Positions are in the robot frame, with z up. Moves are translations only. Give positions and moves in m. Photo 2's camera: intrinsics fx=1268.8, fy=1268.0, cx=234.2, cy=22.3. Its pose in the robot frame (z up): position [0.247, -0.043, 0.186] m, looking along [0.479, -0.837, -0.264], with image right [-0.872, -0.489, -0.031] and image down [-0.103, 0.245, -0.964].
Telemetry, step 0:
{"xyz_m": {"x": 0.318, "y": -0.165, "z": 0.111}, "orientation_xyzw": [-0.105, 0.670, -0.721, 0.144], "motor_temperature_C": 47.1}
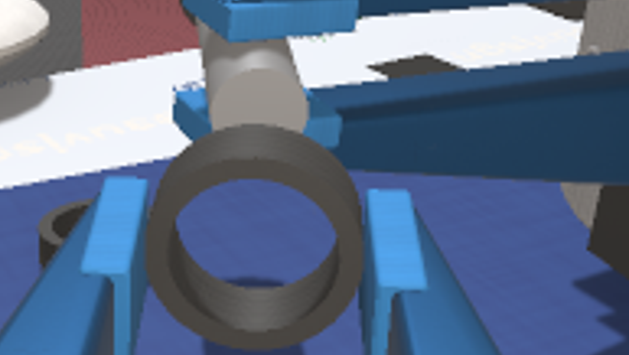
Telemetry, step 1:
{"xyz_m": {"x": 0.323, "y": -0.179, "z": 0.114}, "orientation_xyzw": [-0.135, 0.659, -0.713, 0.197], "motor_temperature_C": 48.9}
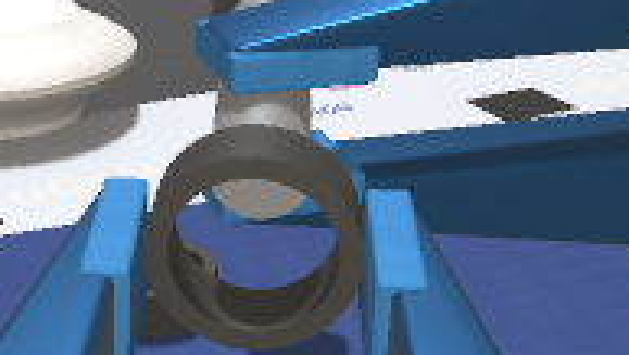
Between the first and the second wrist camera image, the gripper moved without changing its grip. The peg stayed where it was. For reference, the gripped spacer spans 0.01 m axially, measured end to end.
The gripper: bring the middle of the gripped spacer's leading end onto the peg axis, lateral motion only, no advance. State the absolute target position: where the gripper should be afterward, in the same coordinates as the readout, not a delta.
{"x": 0.322, "y": -0.179, "z": 0.120}
